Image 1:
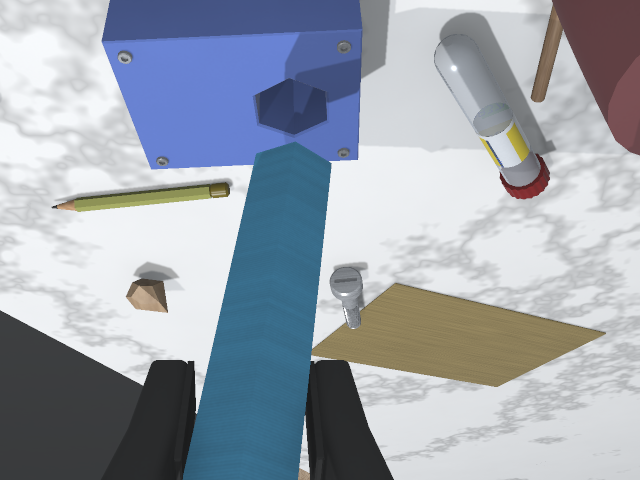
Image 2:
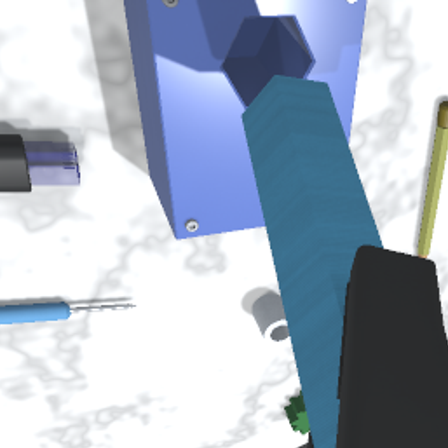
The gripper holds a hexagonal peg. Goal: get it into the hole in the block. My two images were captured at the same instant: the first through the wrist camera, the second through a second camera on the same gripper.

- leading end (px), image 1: [292, 174]
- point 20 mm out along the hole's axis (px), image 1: [292, 156]
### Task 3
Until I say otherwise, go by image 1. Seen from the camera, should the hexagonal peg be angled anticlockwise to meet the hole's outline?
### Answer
Yes
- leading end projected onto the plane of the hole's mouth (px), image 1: [291, 99]
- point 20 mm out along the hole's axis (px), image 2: [294, 98]
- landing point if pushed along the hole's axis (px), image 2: [253, 65]
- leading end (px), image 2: [292, 121]
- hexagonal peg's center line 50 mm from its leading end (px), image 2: [333, 266]
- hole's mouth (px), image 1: [291, 109]
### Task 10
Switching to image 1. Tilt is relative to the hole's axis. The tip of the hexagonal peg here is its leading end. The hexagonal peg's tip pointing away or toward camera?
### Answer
away
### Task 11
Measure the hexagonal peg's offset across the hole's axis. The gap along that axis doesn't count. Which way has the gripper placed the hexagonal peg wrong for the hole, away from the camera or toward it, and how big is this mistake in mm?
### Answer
Toward the camera, 5 mm.
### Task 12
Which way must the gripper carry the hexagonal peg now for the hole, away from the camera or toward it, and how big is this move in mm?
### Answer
Away from the camera, 5 mm.
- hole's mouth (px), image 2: [269, 64]
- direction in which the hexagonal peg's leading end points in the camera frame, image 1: [0.08, -0.74, 0.67]
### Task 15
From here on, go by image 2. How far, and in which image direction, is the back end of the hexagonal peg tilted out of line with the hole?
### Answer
11° to the left
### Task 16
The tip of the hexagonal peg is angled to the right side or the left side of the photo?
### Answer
It is angled to the right side.
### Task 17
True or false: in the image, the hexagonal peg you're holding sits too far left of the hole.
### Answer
True
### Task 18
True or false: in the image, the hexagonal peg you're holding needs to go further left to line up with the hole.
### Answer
False
